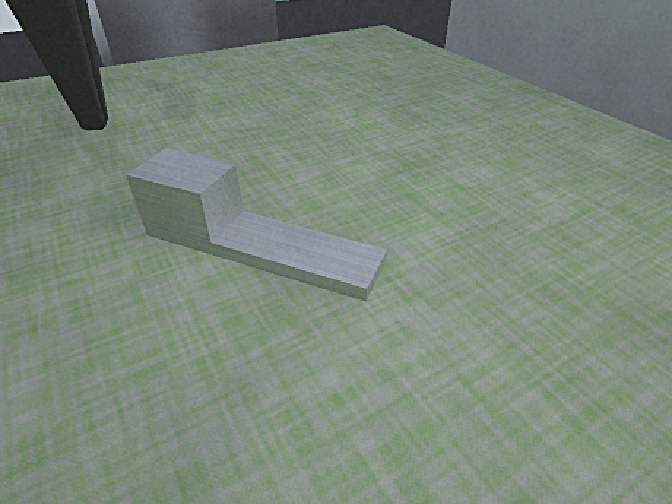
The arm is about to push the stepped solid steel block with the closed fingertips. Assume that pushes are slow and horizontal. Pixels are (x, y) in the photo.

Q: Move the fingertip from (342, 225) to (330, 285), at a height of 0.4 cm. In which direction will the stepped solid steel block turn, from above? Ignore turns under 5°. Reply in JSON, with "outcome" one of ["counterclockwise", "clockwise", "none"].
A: {"outcome": "clockwise"}
